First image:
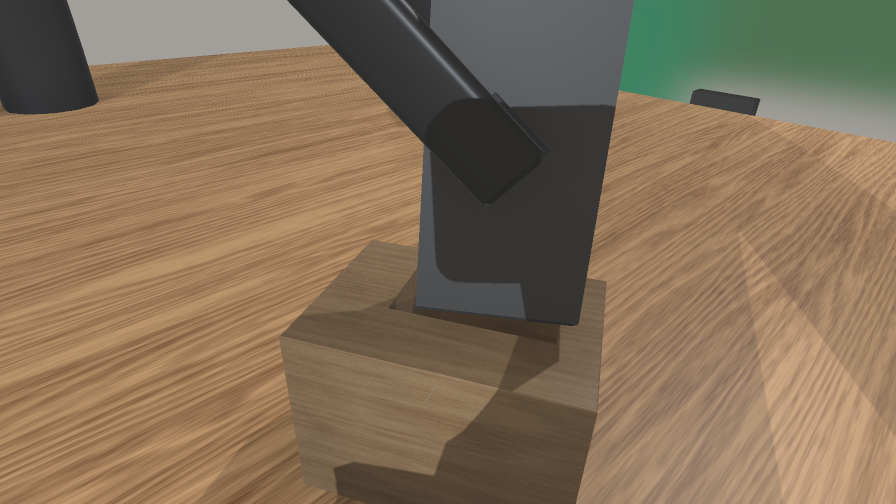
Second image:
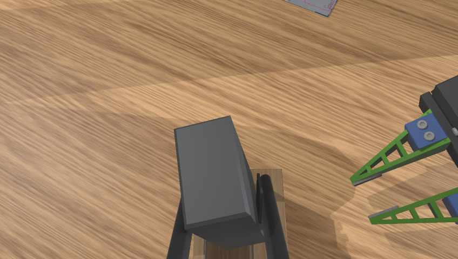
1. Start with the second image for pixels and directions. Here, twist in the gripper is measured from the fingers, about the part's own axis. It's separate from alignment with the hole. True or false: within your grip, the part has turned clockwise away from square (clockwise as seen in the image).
False
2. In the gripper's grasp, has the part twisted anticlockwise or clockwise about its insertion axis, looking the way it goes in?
Anticlockwise
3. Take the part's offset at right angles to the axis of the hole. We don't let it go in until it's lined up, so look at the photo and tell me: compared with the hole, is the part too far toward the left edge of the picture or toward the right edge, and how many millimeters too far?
Toward the right edge, 6.6 mm
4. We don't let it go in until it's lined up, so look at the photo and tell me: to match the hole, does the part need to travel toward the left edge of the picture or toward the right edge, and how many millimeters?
Toward the left edge, 6.6 mm
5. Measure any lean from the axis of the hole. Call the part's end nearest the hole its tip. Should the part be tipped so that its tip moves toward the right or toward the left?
Its tip should move toward the left.
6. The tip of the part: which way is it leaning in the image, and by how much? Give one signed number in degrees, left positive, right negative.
-10°
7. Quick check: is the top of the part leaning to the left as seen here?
Yes.
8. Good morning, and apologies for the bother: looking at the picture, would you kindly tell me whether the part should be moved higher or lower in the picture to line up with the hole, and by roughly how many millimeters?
Lower, by 5.2 mm
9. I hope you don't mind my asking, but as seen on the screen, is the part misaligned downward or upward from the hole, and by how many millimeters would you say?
Upward, 5.2 mm
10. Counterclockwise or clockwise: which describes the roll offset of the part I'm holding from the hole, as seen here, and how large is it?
Counterclockwise, 10°.
